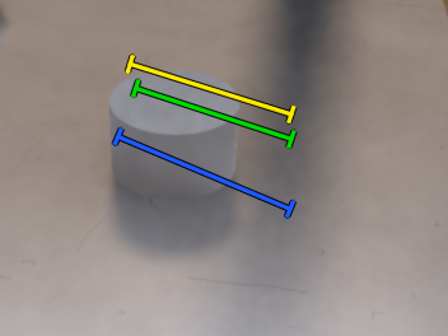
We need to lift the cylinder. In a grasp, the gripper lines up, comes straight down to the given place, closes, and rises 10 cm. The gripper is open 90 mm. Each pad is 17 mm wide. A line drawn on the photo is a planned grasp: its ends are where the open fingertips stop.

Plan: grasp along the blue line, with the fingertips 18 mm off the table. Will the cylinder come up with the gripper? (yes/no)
no
